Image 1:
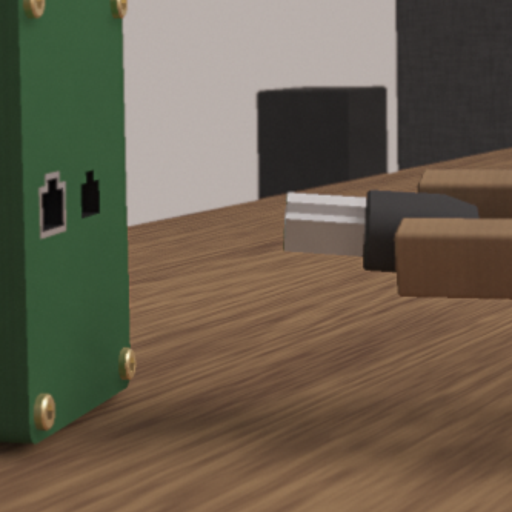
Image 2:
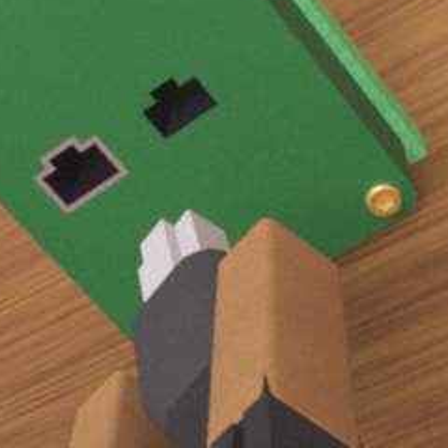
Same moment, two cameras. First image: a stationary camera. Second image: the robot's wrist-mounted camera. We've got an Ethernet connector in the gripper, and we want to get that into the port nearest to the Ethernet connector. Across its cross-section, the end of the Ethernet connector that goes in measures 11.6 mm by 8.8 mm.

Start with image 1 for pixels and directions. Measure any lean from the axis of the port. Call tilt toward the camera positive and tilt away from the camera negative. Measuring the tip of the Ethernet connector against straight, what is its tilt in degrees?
+11°
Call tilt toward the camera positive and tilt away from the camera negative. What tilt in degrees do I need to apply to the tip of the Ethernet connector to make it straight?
-11°
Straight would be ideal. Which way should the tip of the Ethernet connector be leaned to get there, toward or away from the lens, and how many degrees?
Away from the lens, 11°
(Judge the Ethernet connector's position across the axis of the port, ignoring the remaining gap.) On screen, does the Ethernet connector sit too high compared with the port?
No
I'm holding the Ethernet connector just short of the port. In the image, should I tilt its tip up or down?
Down
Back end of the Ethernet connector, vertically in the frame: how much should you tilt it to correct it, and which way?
3°, up
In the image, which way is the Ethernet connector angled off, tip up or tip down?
Tip up
